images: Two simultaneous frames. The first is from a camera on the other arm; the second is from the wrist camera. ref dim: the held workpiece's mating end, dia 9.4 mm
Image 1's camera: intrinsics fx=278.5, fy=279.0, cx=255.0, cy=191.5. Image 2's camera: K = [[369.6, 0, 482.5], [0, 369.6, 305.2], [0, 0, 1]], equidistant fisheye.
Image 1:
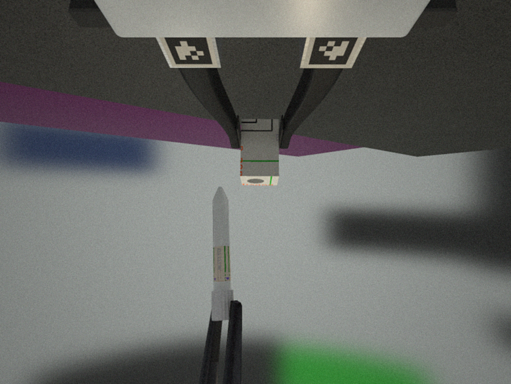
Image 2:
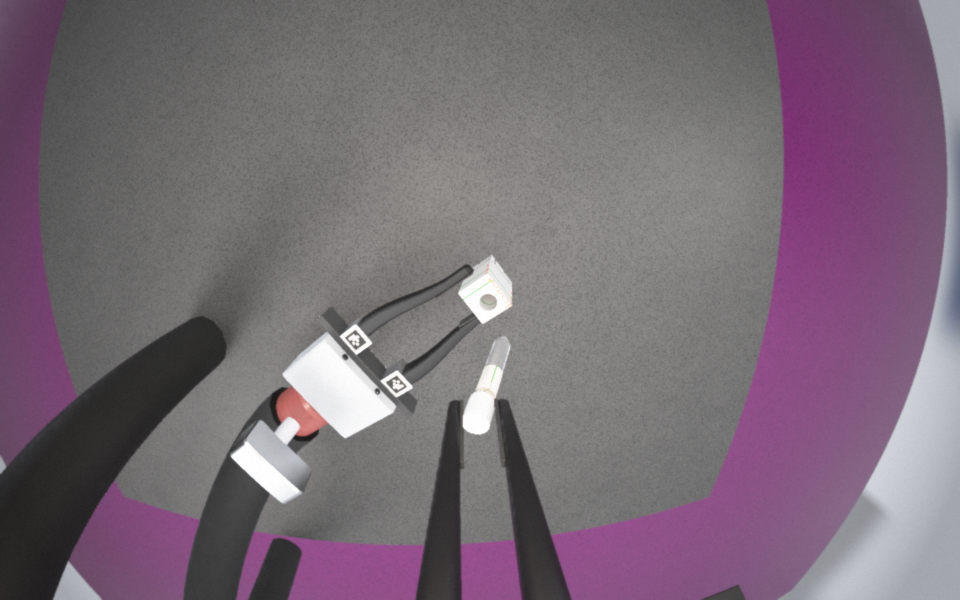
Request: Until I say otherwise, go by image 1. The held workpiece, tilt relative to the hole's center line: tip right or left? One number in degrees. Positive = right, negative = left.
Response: -4
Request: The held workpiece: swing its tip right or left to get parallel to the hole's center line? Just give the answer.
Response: right
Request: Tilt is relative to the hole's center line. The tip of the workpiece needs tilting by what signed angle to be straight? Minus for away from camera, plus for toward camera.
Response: +6°
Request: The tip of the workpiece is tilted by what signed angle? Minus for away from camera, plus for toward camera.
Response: -6°
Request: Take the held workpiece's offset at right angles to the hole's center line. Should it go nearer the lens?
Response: No
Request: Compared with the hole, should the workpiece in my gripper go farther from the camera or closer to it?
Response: It should go farther from the camera.
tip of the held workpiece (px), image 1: (220, 187)
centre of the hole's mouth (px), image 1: (255, 181)
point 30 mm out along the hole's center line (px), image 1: (255, 229)
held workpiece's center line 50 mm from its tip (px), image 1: (222, 272)
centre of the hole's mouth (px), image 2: (488, 302)
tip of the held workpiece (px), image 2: (504, 337)
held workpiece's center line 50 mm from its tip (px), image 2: (486, 389)
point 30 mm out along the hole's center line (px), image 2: (484, 326)
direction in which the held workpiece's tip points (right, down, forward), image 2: [0.21, -0.40, 0.89]
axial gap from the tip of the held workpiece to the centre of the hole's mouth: 5.2 mm
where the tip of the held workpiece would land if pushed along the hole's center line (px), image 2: (504, 333)
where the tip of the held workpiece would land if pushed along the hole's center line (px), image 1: (220, 179)
